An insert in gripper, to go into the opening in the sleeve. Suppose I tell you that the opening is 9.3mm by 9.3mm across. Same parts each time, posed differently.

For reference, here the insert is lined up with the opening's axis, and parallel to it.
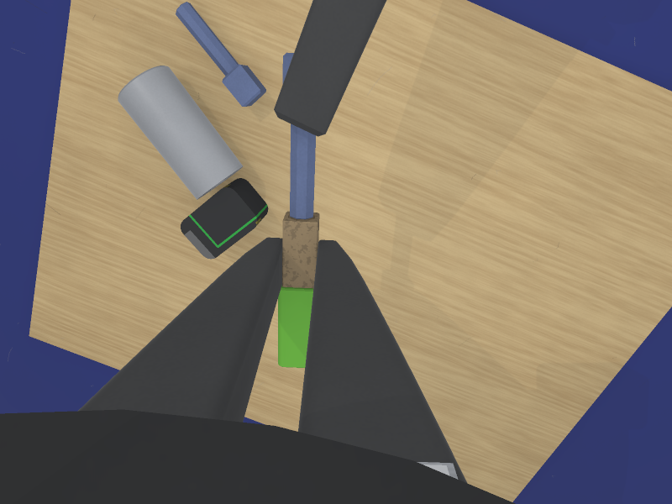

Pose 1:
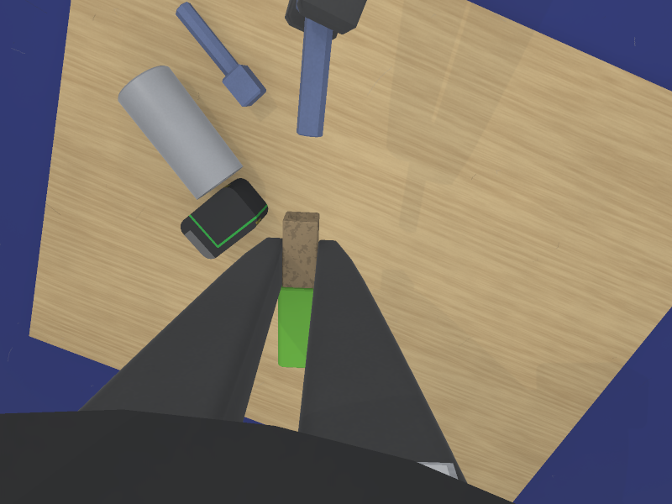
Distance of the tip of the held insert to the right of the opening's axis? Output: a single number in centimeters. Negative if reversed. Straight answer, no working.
0.2
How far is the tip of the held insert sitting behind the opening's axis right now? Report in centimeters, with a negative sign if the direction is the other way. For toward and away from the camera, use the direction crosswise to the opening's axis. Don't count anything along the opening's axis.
0.0

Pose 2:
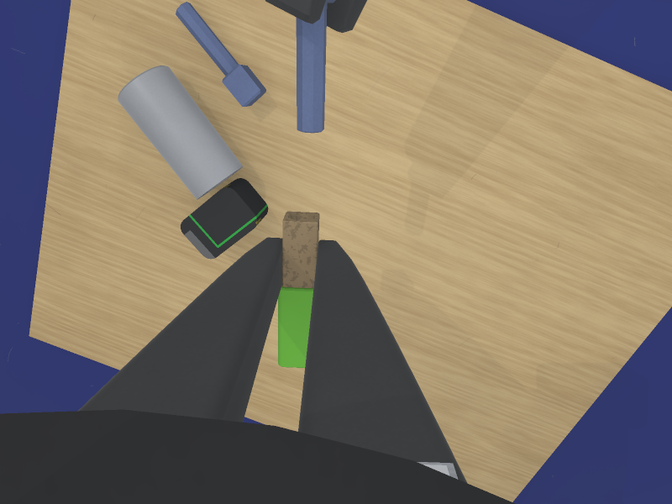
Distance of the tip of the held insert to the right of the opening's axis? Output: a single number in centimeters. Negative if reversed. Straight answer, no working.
0.2
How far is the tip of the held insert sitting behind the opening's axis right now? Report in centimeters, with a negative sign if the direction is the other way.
-0.4

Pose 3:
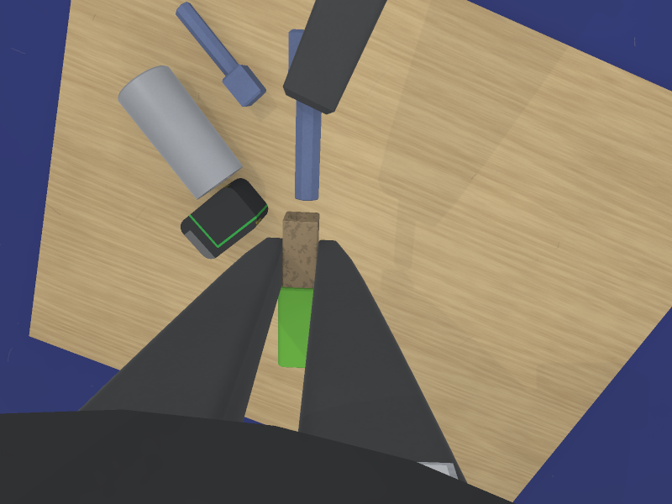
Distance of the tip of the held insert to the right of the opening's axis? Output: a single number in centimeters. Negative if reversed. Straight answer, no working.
0.2
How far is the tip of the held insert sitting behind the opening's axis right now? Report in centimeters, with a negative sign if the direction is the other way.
0.0

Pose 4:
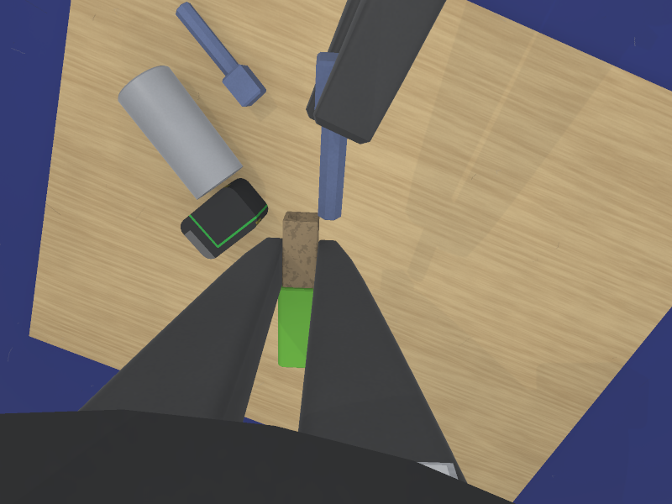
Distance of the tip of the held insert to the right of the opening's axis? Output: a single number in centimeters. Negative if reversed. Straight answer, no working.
1.0

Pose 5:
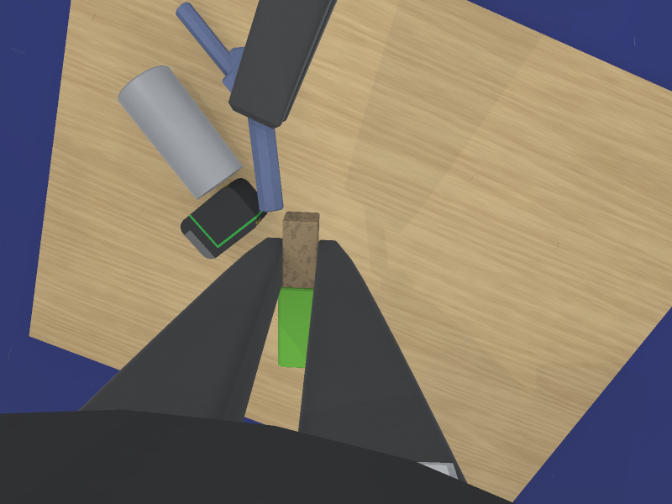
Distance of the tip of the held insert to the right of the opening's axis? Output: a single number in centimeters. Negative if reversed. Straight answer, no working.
-1.0
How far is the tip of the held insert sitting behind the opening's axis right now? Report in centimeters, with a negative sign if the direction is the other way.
0.2

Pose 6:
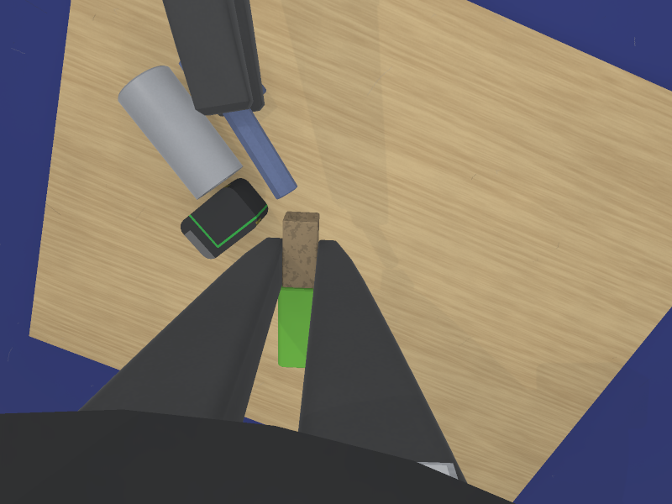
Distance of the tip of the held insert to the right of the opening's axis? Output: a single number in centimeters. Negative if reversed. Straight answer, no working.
-0.5

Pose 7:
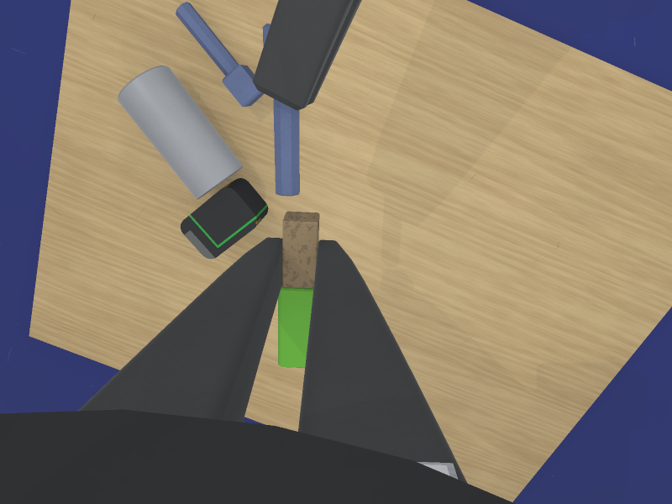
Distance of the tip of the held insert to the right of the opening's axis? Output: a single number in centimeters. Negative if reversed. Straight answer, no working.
-0.5
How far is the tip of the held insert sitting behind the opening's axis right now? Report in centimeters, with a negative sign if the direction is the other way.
0.1
